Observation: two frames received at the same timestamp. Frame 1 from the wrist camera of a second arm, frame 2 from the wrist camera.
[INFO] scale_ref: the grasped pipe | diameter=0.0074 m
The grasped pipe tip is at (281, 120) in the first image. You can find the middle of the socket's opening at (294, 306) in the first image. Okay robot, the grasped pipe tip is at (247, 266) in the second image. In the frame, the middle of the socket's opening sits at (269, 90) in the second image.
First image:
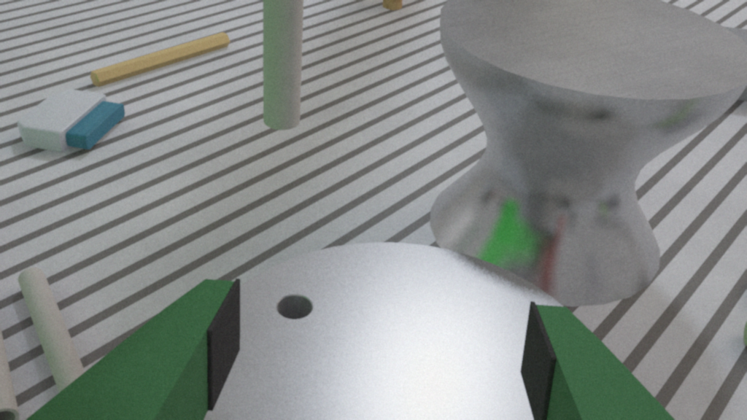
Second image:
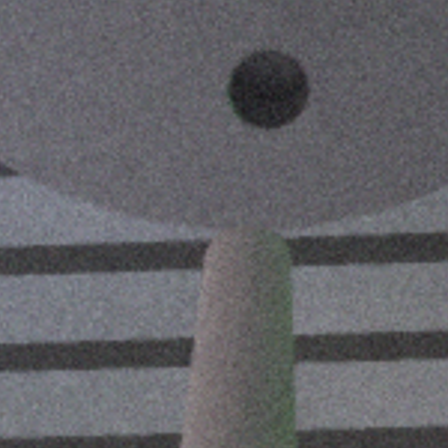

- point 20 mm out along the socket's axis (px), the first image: (295, 238)
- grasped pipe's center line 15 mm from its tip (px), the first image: (282, 52)
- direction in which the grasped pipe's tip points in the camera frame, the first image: [-0.09, 0.80, 0.60]
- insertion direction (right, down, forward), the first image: [-0.07, 0.82, 0.57]
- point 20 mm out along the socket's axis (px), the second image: (265, 133)
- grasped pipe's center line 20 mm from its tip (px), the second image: (244, 327)
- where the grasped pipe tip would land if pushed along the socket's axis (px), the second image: (259, 143)
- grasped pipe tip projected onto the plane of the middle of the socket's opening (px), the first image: (282, 292)
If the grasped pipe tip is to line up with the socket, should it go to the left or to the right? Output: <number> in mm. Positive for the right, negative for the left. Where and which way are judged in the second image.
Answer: 1.0
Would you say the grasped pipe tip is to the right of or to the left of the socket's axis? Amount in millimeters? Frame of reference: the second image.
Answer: 1.0 mm left
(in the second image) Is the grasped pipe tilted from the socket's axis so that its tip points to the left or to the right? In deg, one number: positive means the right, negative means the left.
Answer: -1
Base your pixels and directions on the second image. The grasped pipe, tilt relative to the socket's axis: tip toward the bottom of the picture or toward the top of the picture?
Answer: down
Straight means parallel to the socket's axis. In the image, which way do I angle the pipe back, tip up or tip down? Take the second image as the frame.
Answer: Tip up
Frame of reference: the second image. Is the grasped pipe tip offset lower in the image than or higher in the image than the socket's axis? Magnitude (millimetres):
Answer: 5.5 mm lower
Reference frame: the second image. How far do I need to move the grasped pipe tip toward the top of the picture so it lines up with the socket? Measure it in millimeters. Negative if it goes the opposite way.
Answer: 5.5
